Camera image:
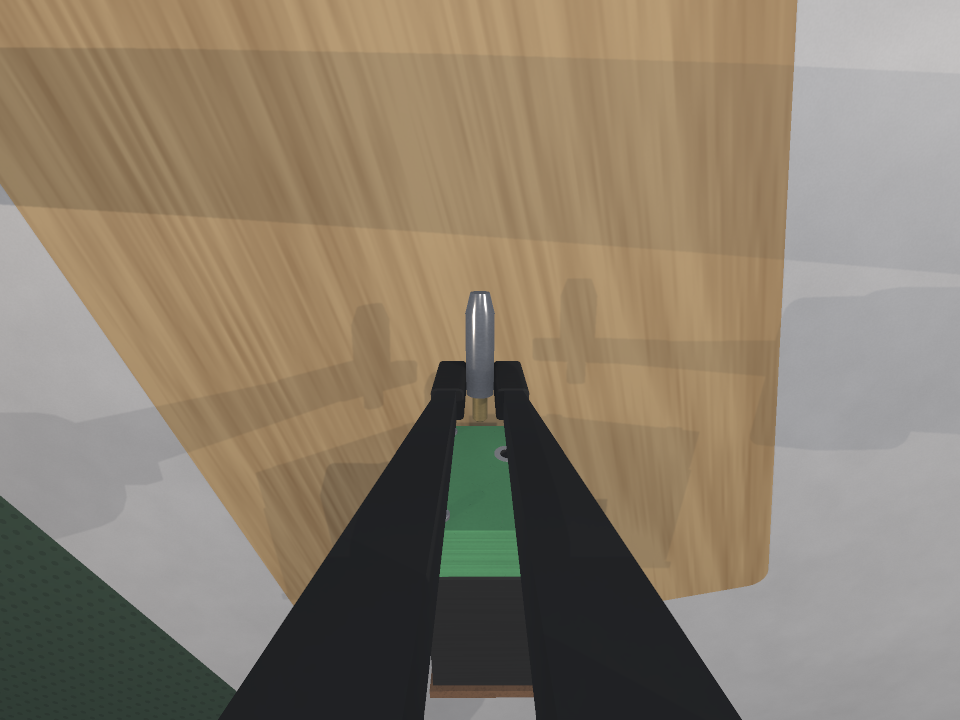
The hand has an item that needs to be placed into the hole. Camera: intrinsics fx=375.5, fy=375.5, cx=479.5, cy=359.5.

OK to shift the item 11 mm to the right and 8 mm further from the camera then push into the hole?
No. Tilt the item's back end 3° nearer to the camera, pivoting on its tip. Then make that move, and guide it straight in.

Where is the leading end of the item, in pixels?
[479, 419]

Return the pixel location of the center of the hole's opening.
[507, 453]

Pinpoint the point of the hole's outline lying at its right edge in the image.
[514, 453]

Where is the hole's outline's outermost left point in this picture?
[500, 453]

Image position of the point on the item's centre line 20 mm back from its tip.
[479, 369]

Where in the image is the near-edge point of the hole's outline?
[507, 458]

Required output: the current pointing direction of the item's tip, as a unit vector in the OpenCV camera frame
[0.00, 0.94, 0.34]

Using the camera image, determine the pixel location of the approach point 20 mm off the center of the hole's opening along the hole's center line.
[508, 411]

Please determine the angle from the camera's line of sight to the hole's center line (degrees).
53

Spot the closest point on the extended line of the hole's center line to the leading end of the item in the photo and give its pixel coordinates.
[508, 410]

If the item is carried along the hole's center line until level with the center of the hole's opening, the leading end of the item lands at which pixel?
[479, 464]
